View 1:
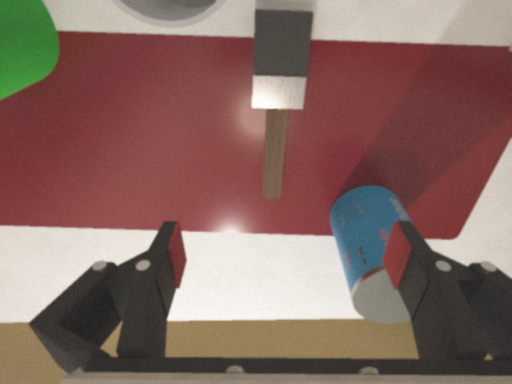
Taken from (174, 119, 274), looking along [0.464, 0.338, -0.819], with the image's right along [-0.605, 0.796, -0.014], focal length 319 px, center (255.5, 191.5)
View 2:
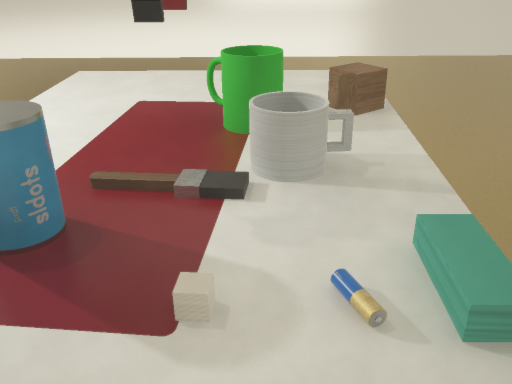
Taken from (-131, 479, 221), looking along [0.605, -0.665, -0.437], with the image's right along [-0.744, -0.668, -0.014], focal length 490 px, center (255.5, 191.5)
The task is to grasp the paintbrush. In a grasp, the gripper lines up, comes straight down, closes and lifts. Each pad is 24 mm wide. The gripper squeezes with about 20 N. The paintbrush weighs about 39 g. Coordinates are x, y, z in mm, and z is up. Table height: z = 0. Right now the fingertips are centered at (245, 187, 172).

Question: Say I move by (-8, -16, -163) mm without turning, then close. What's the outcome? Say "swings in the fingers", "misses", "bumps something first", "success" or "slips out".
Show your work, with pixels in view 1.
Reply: Open fingertips: (211, 88) and (318, 88)
Their height above the table: 9 mm
Way in: clear.
The fingers overlap it by 4 mm from their tips.
Width at the pads: 42 mm
Once gripped, the pads press on it head-on.
Weight: about 39 g
Center of mass: (277, 102), 14 mm horizontally from the middle of where it's gripped
The pads can hold that.
Answer: success
